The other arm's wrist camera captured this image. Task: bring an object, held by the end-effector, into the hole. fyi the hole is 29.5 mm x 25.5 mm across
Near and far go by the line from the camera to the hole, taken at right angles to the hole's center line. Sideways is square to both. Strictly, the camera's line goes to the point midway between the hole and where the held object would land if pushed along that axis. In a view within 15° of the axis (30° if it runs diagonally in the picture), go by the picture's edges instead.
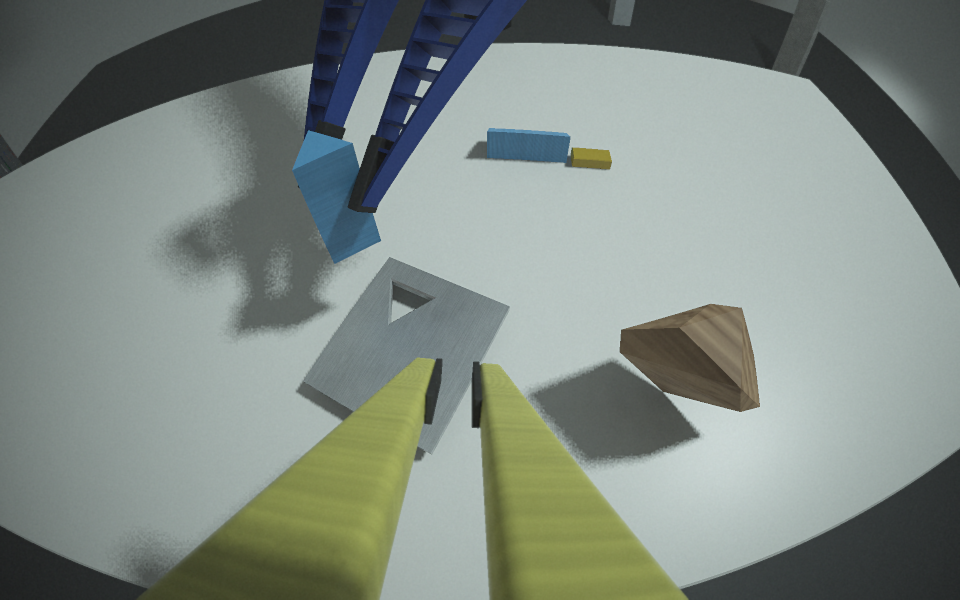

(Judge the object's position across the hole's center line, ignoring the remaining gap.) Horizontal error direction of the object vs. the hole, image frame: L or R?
L
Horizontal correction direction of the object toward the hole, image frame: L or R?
R
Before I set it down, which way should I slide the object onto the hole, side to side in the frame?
Right
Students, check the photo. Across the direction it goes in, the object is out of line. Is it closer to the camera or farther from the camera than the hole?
Farther
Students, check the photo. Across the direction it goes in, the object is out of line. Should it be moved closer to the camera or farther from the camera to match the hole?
Closer
